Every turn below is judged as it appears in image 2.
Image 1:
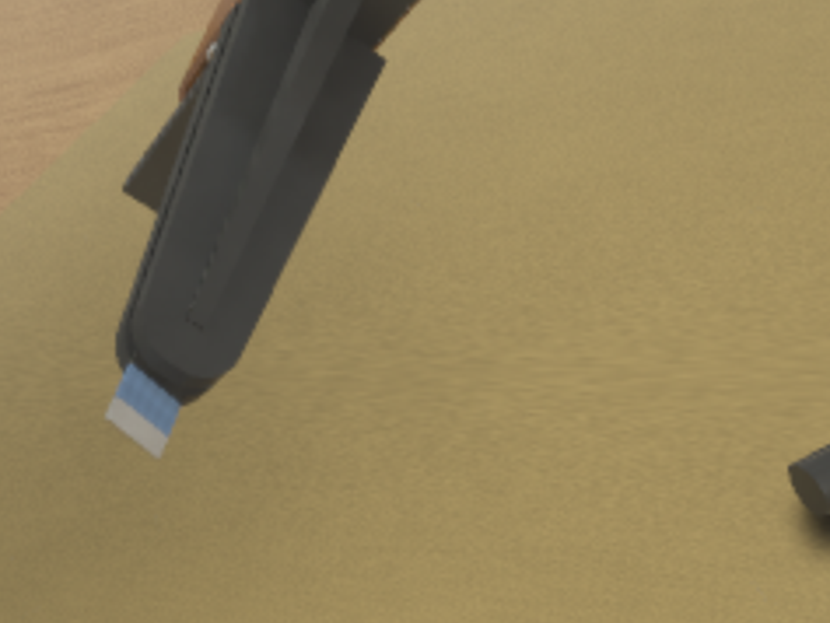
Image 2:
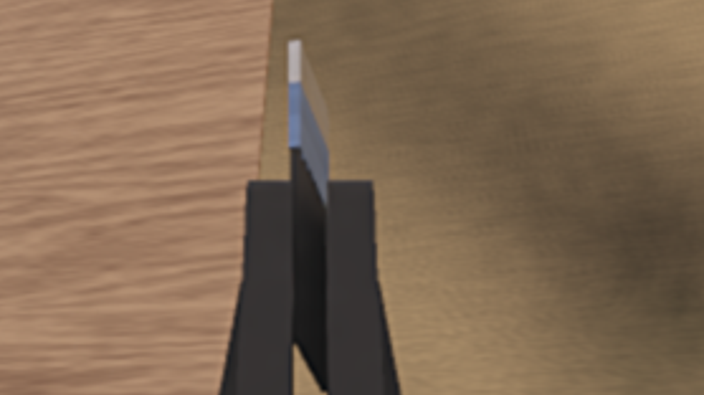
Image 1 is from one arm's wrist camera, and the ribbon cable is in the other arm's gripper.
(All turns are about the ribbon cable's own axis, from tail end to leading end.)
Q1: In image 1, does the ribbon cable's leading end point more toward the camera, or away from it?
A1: toward
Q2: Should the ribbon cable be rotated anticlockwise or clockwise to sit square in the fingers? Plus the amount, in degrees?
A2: clockwise, 14°
